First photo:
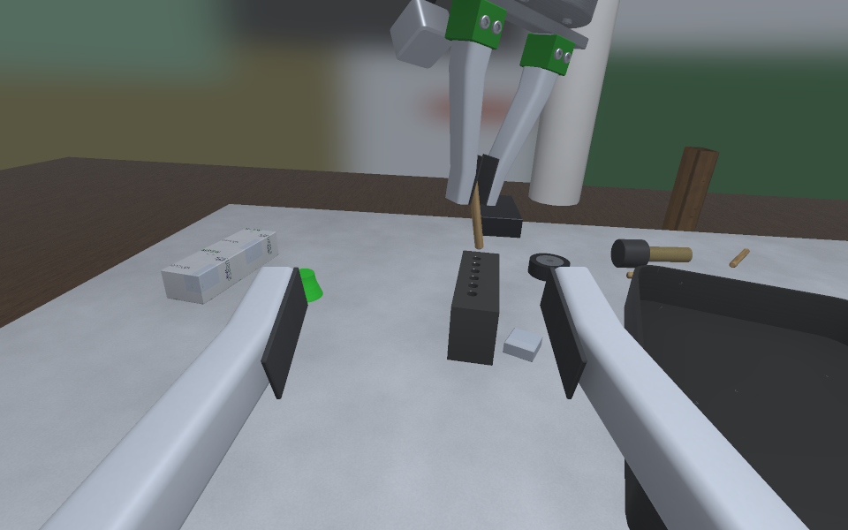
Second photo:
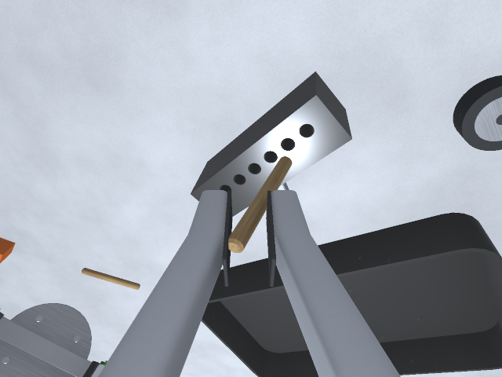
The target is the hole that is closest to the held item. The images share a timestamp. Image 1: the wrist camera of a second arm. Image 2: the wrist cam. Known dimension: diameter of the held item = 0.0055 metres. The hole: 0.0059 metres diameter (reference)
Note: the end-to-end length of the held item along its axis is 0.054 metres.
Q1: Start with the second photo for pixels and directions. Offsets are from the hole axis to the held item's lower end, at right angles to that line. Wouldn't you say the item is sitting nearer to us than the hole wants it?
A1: No

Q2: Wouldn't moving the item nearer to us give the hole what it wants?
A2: Yes

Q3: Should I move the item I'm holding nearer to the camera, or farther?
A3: I should move it nearer.

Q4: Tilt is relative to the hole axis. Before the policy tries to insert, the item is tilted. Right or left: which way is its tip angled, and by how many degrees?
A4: Right, 12 degrees

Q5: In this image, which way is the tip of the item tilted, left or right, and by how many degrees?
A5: Right, 12 degrees

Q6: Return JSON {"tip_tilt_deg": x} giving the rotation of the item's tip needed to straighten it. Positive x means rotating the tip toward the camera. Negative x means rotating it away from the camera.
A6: {"tip_tilt_deg": 2}

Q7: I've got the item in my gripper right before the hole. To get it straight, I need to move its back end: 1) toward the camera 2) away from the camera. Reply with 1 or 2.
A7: 2

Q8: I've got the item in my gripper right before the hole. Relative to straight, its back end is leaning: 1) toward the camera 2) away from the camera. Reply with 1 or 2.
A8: 1
